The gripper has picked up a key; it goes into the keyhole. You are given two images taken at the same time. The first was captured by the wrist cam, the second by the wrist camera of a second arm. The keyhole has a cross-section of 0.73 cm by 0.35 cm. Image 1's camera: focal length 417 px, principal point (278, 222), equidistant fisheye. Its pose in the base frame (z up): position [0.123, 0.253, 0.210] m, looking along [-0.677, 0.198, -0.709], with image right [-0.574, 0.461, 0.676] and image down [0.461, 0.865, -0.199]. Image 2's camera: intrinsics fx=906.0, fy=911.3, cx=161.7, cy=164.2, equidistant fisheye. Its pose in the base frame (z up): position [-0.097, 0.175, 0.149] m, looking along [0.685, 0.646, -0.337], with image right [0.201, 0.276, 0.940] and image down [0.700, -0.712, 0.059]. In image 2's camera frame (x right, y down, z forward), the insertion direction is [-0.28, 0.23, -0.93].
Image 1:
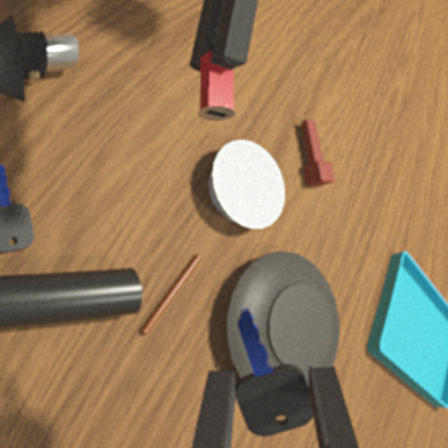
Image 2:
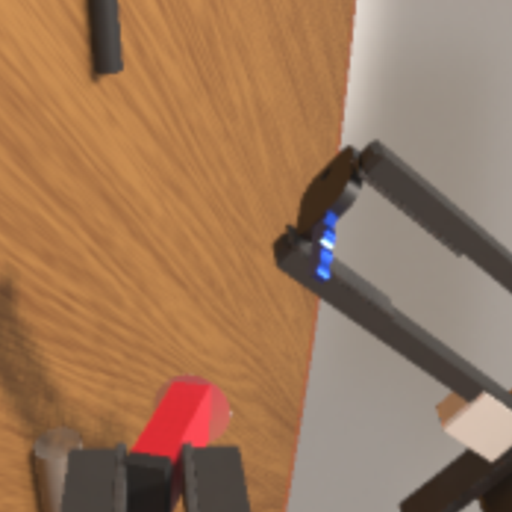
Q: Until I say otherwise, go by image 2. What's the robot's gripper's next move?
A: Swing the key's back end 9.4° right and 18.6° to the far side, pivoting on its tip. Turn it 38.1° clockwise, as seen from its back end. Move the key 11.7 mm left and 4.3 mm to the far side. Then slide it straight in.
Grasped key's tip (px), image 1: (244, 309)
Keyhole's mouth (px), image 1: (216, 113)
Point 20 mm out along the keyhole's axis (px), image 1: (216, 171)
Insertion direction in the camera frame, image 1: [-0.04, -0.99, 0.15]
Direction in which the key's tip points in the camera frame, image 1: [-0.27, -0.95, -0.13]
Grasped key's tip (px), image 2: (319, 278)
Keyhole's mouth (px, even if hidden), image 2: (191, 410)
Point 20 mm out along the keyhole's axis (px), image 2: (220, 357)
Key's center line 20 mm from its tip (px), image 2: (326, 222)
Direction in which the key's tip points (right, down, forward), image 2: [-0.22, 0.56, -0.80]
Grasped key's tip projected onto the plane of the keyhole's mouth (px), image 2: (269, 419)
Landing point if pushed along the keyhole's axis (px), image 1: (239, 100)

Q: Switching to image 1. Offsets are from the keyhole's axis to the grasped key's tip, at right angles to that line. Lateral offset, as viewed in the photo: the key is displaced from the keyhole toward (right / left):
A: Right

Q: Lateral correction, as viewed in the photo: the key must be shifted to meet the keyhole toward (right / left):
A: Left

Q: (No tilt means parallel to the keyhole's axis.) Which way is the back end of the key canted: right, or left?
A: It's canted right.

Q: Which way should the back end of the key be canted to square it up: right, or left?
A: It should be canted left.
